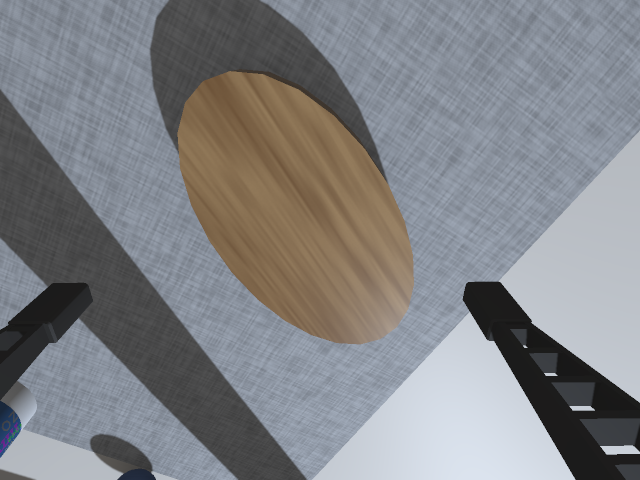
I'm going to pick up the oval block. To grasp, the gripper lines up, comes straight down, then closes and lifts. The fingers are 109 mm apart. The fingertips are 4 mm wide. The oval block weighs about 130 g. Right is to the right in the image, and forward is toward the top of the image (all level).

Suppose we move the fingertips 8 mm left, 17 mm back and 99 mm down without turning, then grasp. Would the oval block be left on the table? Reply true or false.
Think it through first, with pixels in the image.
Open fingertips: [180, 216] and [380, 216]
Their height above the table: -13 mm
Way in: a finger hits the oval block at [394, 238].
Answer: true
